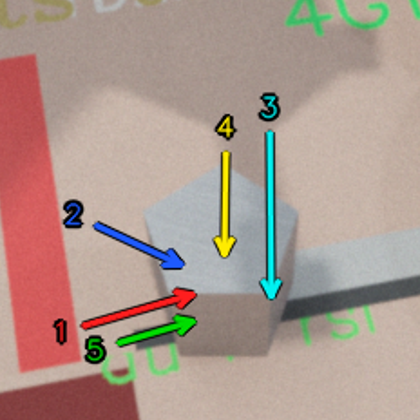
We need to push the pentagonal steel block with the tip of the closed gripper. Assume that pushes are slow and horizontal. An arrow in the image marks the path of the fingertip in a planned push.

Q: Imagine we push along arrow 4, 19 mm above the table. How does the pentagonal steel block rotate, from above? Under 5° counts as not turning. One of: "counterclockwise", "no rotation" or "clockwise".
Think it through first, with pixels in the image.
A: The push goes from (225, 153) to (224, 253).
In the image, it goes mostly down.
The center of mass is at (222, 270). Projected to the push's height, it's at (223, 275).
The push's line passes through the center of mass.
Pushing down, through the center of mass, slides it with almost no turn.
Answer: no rotation
